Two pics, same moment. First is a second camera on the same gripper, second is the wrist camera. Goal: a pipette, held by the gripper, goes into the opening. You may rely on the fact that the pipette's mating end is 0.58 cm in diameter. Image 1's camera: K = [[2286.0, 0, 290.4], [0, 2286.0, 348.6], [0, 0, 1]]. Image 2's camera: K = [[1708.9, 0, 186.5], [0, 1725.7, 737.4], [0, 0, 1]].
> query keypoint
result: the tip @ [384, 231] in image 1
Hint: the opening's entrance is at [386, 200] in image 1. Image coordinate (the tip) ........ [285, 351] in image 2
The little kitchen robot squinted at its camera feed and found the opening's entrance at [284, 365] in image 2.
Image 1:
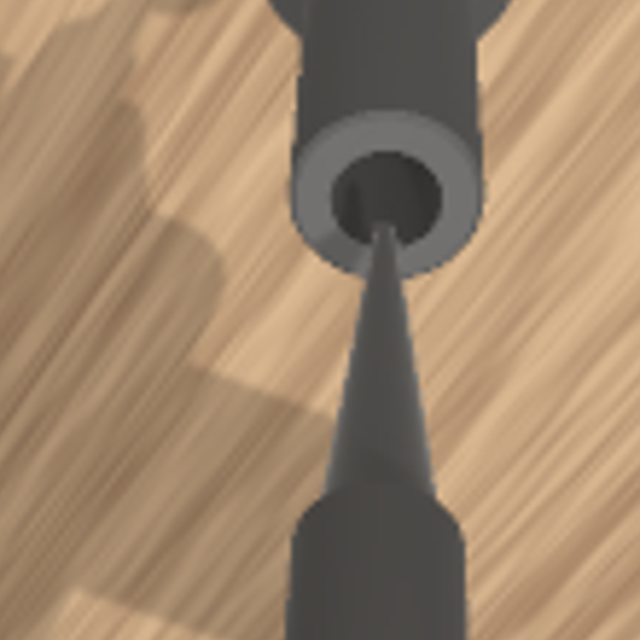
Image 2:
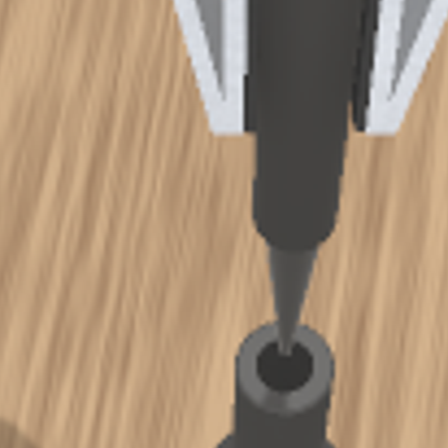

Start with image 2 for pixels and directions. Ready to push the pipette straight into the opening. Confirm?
Yes. It's lined up and straight, so slide it straight in.
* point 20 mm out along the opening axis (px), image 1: [383, 408]
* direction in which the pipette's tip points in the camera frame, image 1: [0.05, -0.56, 0.83]
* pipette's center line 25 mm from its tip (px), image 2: [294, 228]
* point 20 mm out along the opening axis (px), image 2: [292, 273]
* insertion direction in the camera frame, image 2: [0.02, 0.23, 0.97]
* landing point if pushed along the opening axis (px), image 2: [284, 365]
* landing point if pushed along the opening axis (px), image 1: [385, 199]
